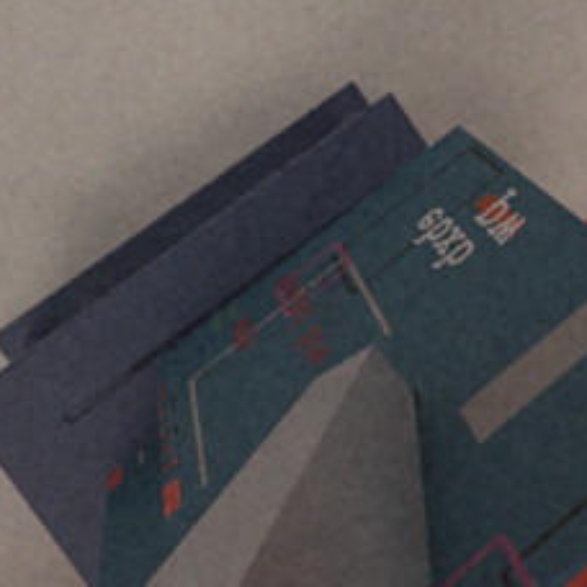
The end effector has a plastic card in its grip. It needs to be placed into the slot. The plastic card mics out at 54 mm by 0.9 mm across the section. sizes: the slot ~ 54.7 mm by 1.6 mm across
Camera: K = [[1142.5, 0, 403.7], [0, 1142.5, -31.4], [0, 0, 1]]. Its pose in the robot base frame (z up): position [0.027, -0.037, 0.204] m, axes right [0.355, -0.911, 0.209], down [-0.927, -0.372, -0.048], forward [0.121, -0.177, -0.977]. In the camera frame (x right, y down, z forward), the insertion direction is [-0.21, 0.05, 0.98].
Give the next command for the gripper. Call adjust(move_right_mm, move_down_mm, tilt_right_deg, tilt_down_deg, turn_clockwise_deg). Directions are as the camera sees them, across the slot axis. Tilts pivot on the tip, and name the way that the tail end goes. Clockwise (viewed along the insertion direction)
adjust(-11.3, 8.2, -2, -8, 3)

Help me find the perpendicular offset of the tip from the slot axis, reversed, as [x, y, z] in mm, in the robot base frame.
[-11.7, 7.5, 0.0]

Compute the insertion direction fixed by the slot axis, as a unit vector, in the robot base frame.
[0.00, 0.00, -1.00]

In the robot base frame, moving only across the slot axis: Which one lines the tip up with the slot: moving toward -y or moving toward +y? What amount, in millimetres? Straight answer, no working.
7.5 mm +y
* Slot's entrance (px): (230, 299)
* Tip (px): (312, 243)
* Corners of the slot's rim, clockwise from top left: (66, 413), (378, 184), (384, 193), (73, 422)
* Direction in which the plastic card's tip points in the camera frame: [-0.24, -0.09, 0.97]
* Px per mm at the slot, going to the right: 7.1
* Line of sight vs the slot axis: 14°

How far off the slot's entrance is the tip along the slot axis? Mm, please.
Unclear when looking along the axis: about 0 to 16 mm. A look from the side would settle it.
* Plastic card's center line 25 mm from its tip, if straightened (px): (339, 281)
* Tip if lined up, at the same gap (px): (232, 304)
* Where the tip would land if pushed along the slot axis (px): (309, 239)
